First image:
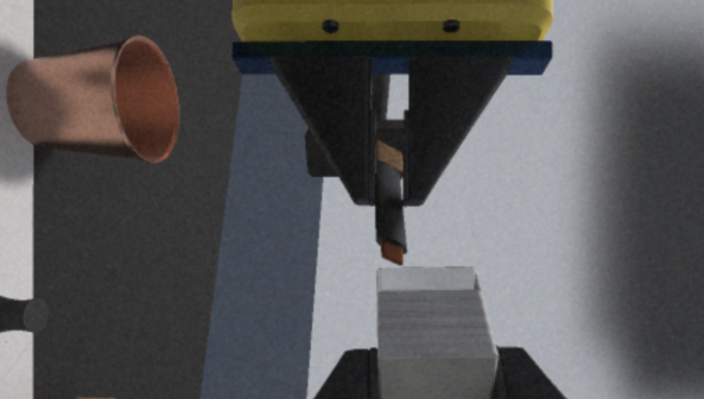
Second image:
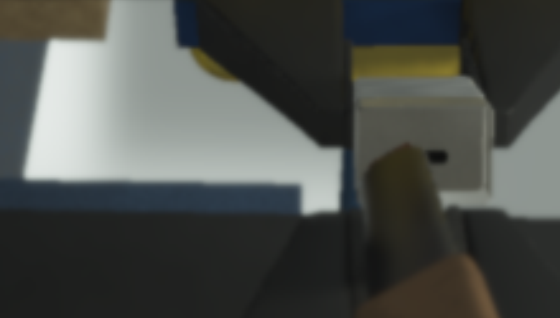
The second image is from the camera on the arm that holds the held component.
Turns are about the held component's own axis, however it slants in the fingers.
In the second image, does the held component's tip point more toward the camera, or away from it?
away

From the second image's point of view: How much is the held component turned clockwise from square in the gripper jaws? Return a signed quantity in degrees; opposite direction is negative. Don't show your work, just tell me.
-30.6

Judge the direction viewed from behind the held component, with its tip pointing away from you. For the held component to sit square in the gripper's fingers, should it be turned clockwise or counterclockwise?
clockwise

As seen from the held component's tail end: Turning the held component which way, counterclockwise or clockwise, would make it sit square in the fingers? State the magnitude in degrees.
30.6 degrees clockwise
